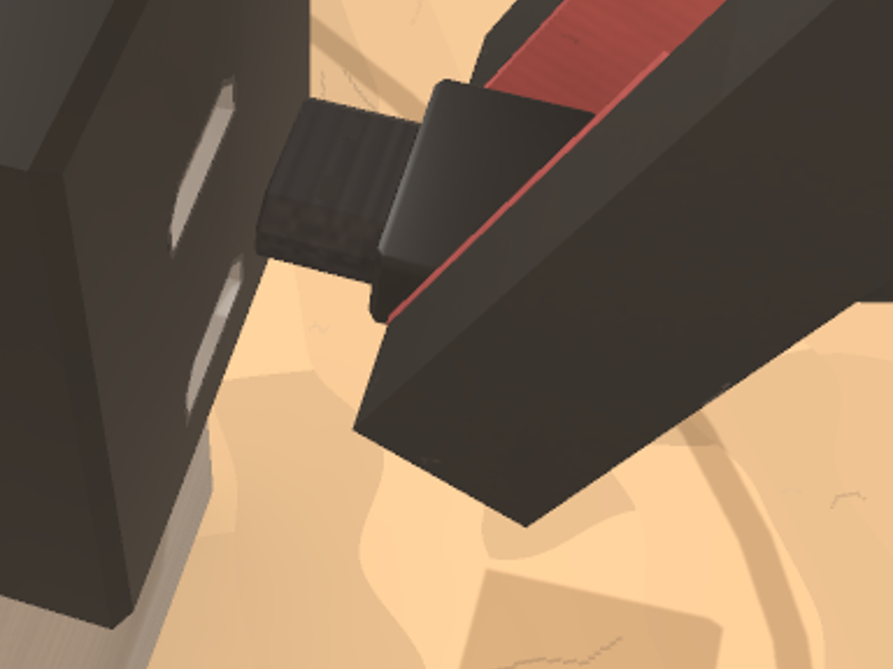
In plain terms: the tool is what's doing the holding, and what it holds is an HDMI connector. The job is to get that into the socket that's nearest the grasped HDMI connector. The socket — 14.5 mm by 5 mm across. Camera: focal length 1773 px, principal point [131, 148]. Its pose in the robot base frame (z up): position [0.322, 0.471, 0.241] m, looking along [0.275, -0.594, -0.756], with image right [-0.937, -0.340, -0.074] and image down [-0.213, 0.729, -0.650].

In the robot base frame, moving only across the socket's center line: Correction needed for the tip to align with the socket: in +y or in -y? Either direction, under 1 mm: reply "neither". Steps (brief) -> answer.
Move down in the image ≈ 0.8 mm, along [0.00, 0.78, -0.62]
Move away from the camera ≈ -0.1 mm, along [0.00, -0.62, -0.78]
y: 0.8 × 0.78 + -0.1 × -0.62 = 0.7 mm
=> neither

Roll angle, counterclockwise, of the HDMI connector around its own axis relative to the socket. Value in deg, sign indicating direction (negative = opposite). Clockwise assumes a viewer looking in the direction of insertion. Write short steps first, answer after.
Across its tip, its midline runs from [254, 233] to [309, 100]
Matched to the socket, that would run from [254, 237] to [309, 97]
So it's rolled about 3° clockwise
=> -3

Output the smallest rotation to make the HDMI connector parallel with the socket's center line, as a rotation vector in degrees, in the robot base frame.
[0, 2, 0]

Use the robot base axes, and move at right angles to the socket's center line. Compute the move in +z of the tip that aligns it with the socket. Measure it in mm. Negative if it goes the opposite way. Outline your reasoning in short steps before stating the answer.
Move down in the image ≈ 0.8 mm, along [0.00, 0.78, -0.62]
Move away from the camera ≈ -0.1 mm, along [0.00, -0.62, -0.78]
z: 0.8 × -0.62 + -0.1 × -0.78 = -0.4 mm
=> -0.4

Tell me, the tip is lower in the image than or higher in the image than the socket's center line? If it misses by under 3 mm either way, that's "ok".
ok

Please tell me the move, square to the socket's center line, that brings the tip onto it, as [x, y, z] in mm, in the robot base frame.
[0.0, 0.7, -0.4]

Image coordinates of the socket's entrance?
[202, 158]

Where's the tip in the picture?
[282, 164]

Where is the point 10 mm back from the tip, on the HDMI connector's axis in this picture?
[416, 198]

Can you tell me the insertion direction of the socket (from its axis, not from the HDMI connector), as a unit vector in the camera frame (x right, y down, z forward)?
[-0.94, -0.21, 0.28]

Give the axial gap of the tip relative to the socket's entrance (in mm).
6.0

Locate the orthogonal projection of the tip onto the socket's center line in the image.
[280, 175]

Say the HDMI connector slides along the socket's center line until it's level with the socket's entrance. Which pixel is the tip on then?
[205, 147]
